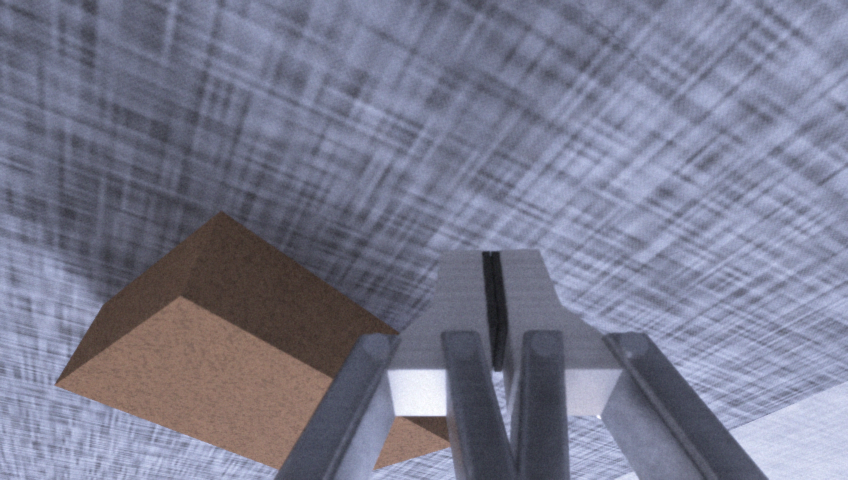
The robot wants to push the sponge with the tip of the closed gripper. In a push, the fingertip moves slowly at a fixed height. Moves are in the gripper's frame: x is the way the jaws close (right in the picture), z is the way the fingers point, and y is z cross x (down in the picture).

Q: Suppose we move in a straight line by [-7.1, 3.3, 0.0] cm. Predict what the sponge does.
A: It slides, and turns counterclockwise by about 40° (seen from above).

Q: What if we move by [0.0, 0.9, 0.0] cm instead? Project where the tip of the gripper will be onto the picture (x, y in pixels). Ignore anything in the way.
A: [486, 300]

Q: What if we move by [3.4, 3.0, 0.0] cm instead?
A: [609, 347]

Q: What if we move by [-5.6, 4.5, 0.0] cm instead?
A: [290, 378]

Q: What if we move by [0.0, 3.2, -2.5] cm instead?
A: [488, 444]

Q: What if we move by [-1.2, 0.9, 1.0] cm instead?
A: [436, 269]
